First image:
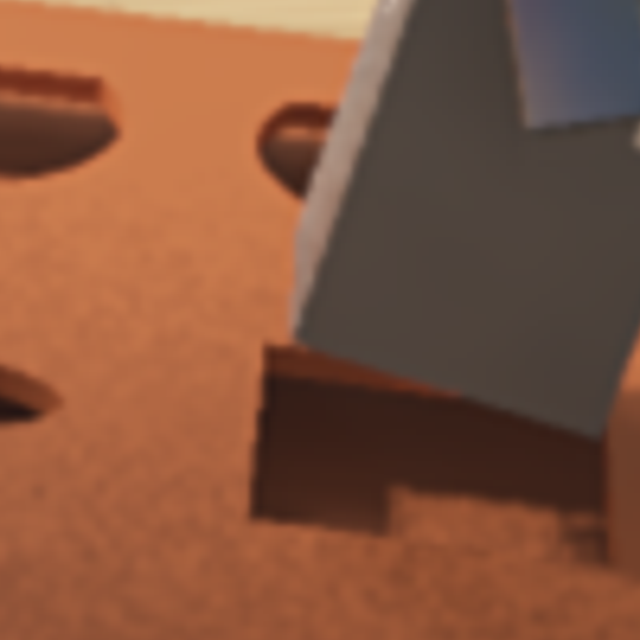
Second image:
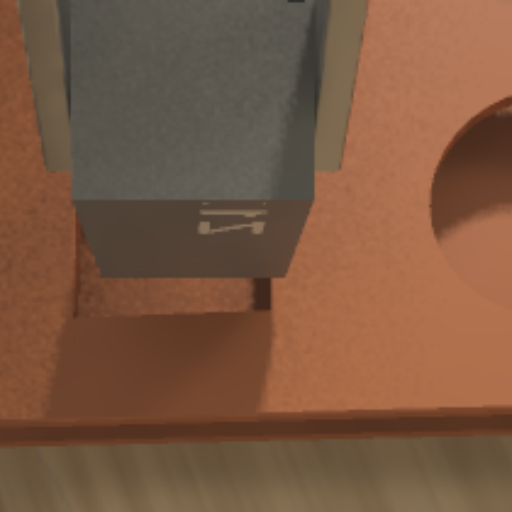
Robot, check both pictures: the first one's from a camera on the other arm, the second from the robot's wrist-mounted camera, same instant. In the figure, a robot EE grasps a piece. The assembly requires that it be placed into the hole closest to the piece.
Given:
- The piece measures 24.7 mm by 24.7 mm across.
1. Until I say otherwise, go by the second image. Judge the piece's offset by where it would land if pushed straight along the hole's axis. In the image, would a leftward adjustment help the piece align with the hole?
Yes

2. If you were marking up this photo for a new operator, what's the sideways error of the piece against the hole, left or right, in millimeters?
Right, 4 mm

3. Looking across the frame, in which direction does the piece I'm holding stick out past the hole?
To the right.

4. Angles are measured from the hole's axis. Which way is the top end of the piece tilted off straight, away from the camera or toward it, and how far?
Toward the camera, 13 degrees

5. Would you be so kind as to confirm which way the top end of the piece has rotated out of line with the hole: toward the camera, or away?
Toward

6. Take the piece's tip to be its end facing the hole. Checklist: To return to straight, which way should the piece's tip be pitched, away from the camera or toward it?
The tip should be pitched 13° toward the camera.

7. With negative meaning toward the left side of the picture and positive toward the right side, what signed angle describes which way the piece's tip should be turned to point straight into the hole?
+4°

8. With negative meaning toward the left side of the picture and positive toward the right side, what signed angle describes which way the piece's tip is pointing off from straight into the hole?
-4°
